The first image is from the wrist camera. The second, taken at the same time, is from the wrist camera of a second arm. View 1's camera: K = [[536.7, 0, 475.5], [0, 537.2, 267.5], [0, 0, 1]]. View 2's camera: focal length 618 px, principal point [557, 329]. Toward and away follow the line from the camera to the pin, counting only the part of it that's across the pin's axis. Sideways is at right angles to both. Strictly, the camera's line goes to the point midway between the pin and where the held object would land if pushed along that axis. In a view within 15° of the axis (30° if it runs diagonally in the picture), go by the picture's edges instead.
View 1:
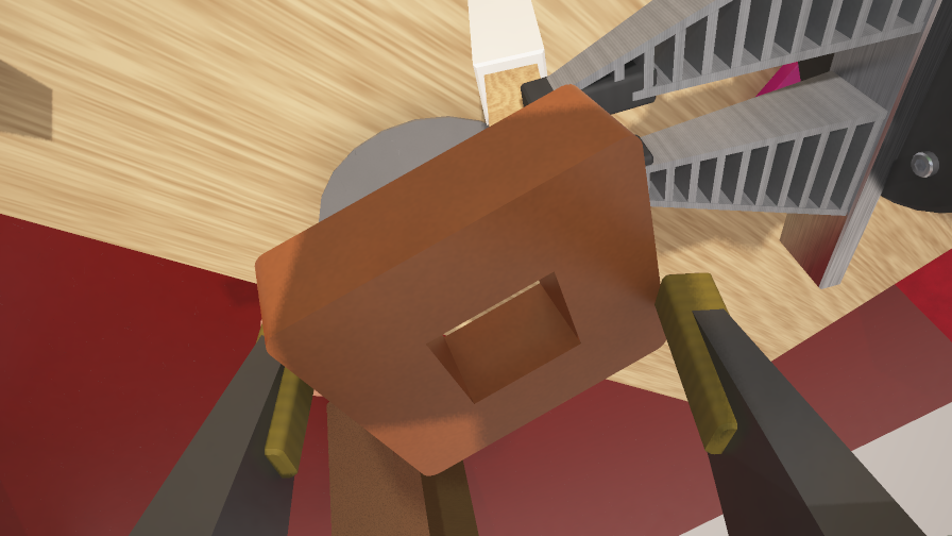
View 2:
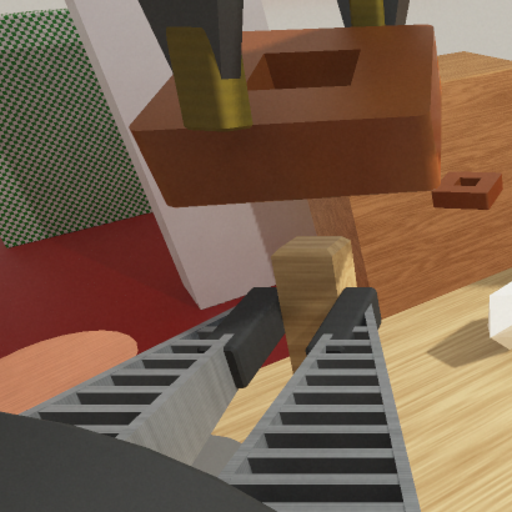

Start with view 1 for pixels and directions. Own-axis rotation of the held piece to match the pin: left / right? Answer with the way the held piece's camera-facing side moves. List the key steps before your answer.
Across its leading end, its midline runs from [342, 352] to [604, 204]
Matched to the pin, that would run from [333, 341] to [606, 218]
So it's rolled about 8° left
Answer: Right
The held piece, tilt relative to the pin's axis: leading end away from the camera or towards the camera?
Away
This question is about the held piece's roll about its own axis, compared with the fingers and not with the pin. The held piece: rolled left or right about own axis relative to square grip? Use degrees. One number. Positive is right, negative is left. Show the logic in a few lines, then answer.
Across its leading end, its midline runs from [342, 352] to [604, 204]
Square in the fingers, that would run from [324, 325] to [605, 236]
So it's rolled about 18° left
Answer: -18
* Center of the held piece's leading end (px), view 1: [473, 278]
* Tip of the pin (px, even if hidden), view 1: [532, 195]
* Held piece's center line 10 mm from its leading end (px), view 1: [499, 323]
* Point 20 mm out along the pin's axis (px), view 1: [547, 280]
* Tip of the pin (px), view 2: [311, 242]
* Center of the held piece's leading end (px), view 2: [324, 139]
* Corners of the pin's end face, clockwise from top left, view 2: [278, 248], [297, 236], [342, 236], [326, 248]
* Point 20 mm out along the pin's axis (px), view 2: [294, 136]
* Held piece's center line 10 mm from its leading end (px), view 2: [310, 89]
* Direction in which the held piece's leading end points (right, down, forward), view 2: [0.00, 0.73, 0.68]
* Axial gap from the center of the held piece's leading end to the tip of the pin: 18.2 mm
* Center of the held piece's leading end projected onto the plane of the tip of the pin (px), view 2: [336, 228]
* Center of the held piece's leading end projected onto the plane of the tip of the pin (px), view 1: [469, 201]
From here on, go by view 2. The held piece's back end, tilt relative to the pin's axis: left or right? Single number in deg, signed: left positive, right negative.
7
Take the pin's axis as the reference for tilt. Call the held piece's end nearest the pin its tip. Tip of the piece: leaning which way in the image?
Right
